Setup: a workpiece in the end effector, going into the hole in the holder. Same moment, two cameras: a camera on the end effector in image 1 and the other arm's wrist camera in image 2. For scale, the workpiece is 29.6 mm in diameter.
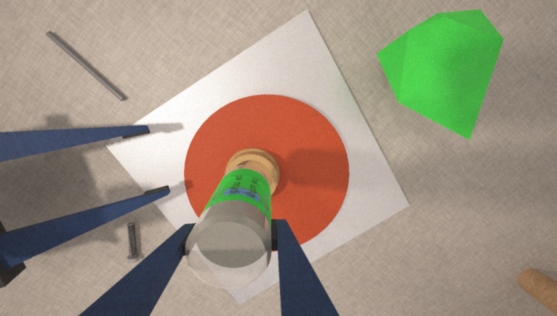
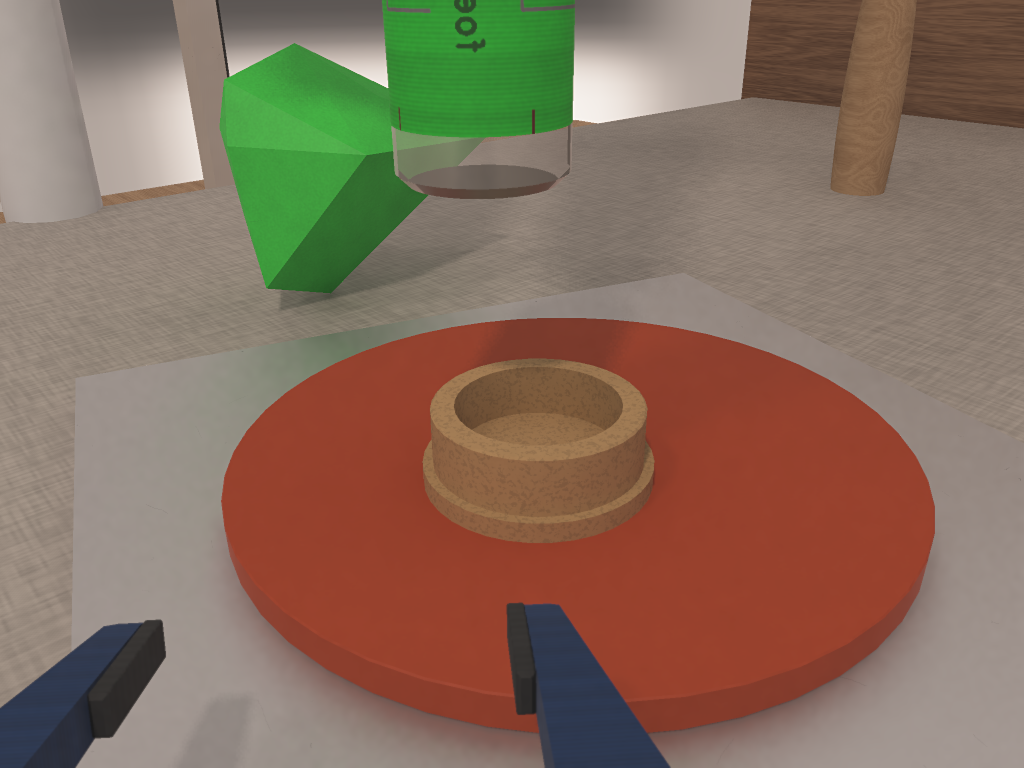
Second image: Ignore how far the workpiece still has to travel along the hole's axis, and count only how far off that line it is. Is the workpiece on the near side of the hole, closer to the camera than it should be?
No
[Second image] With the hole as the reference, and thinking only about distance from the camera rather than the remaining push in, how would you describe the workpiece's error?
Further from the camera than the target
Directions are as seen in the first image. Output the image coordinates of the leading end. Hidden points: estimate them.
[246, 187]
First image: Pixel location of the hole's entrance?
[251, 179]
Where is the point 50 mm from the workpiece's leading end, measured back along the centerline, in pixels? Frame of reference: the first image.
[234, 232]
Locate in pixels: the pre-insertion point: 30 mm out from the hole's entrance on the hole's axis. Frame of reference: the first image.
[248, 194]
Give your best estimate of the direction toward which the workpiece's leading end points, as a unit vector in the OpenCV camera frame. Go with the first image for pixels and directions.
[-0.07, -0.23, 0.97]
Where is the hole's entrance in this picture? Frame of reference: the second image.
[538, 402]
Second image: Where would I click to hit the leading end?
[483, 180]
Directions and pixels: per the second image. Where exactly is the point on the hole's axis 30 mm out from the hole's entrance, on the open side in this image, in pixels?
[538, 249]
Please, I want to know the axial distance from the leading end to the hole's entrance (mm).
41.7 mm
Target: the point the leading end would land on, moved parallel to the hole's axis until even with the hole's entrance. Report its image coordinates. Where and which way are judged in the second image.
[489, 400]
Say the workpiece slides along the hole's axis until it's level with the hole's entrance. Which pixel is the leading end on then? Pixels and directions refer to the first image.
[251, 168]
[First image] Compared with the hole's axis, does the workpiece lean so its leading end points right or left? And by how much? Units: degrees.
0°
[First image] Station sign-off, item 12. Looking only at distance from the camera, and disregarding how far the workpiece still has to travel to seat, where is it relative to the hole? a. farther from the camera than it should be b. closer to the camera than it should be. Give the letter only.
b
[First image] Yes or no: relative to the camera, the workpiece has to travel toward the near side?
No
